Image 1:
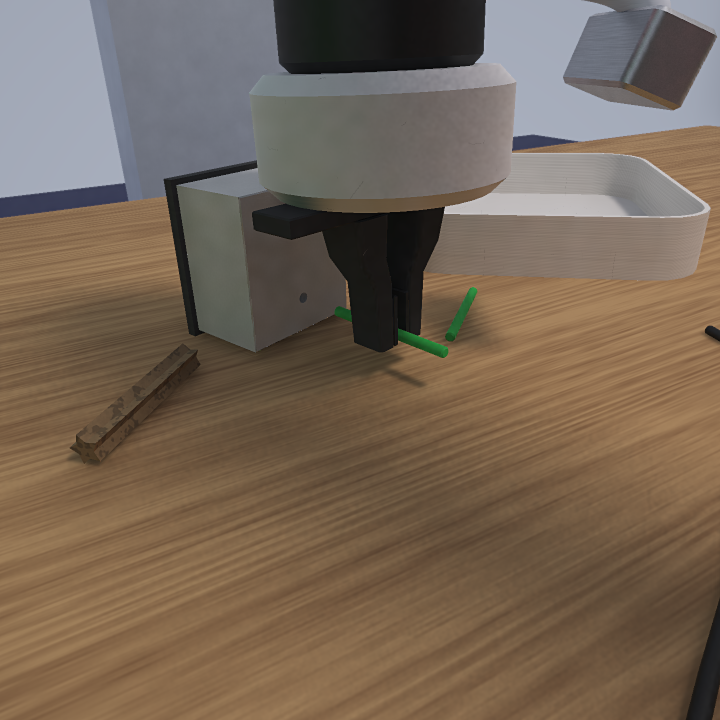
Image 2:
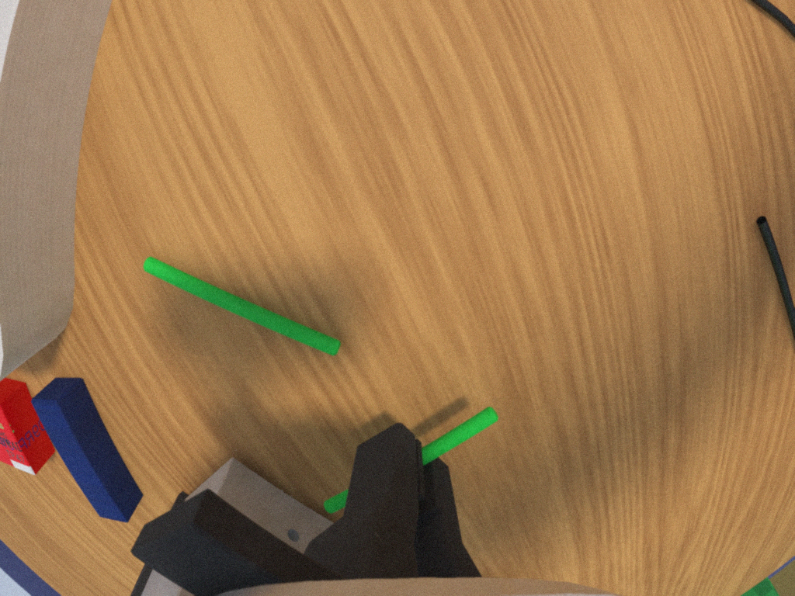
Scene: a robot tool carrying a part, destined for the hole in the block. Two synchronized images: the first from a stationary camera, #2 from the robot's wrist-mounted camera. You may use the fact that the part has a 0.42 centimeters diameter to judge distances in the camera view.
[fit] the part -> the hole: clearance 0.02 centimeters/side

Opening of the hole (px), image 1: [303, 297]
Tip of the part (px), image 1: [337, 310]
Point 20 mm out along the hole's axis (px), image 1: [339, 308]
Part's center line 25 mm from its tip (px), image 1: [382, 328]
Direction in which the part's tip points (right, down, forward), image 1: [-0.70, -0.31, 0.64]
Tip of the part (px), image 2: [327, 507]
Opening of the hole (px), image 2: [293, 535]
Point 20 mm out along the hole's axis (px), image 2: [335, 511]
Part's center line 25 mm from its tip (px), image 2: [395, 471]
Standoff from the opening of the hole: 1.78 cm
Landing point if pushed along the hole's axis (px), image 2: [291, 529]
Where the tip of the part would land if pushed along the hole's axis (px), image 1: [305, 300]
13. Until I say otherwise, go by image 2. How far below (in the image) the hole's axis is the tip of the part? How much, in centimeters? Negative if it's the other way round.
-0.20
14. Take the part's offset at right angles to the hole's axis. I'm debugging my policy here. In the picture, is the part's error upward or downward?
Upward
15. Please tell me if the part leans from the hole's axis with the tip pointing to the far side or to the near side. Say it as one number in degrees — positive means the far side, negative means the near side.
-3.4
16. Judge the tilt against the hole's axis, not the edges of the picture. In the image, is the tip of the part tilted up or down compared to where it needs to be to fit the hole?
up
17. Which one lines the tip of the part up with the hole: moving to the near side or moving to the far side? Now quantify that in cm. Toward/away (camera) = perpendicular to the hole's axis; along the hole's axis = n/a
0.08 cm to the near side
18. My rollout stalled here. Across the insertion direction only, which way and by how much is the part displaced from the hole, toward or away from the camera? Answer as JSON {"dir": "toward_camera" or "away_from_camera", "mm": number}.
{"dir": "away_from_camera", "mm": 0.8}
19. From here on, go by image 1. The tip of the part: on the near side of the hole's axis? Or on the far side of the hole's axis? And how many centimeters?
0.19 cm to the far side
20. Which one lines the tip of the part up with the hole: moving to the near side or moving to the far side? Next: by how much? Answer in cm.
0.19 cm to the near side
